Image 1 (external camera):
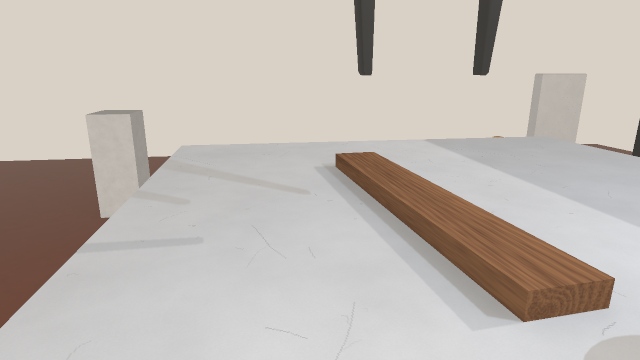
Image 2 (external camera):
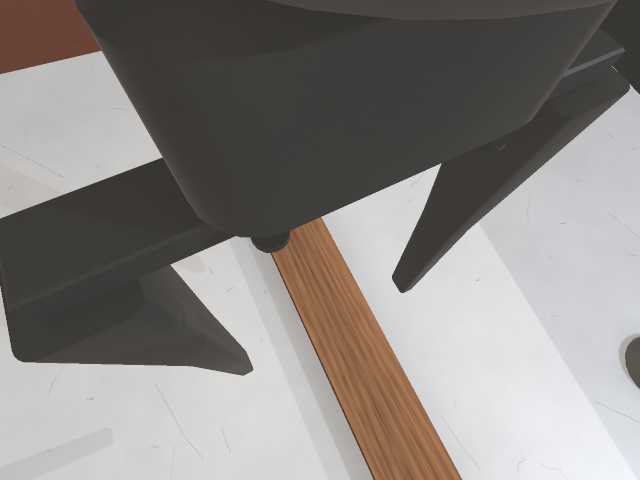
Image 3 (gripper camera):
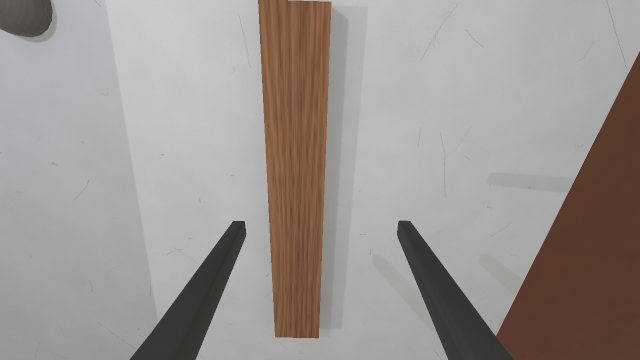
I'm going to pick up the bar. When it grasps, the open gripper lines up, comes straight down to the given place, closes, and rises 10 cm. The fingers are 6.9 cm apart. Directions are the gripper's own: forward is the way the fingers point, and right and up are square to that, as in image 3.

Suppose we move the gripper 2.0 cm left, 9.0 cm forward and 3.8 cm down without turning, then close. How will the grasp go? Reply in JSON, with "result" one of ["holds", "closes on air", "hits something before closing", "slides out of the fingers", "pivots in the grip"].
{"result": "holds"}
